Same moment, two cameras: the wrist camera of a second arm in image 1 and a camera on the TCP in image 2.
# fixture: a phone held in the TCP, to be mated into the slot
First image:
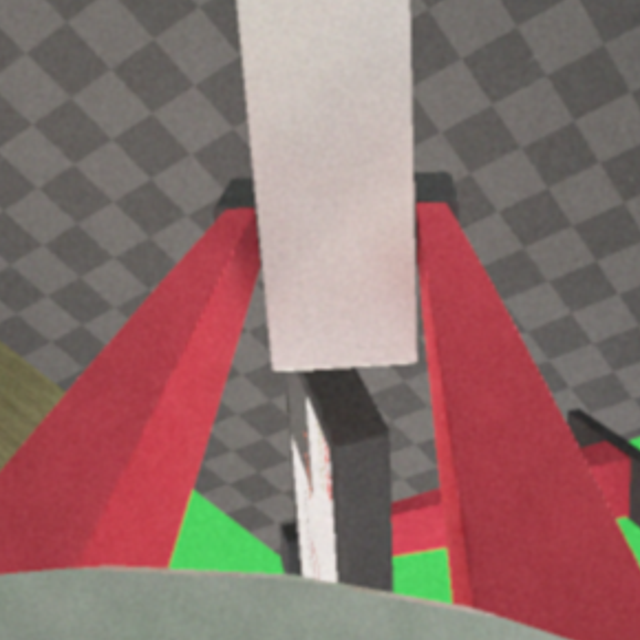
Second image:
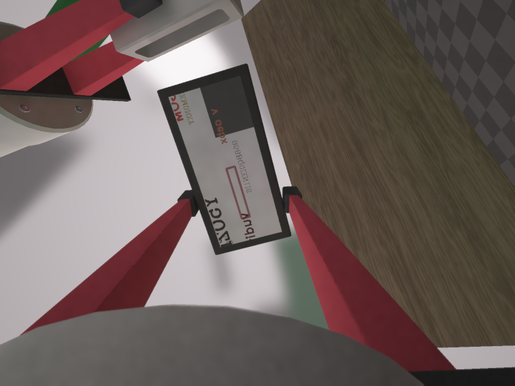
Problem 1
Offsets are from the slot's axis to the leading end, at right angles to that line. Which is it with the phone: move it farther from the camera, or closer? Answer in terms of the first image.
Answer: Move it closer to the camera, 3.7 mm.
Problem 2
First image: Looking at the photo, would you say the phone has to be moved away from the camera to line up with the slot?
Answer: No
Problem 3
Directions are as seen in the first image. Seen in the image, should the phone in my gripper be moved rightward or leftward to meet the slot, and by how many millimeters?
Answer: Rightward, 3.5 mm
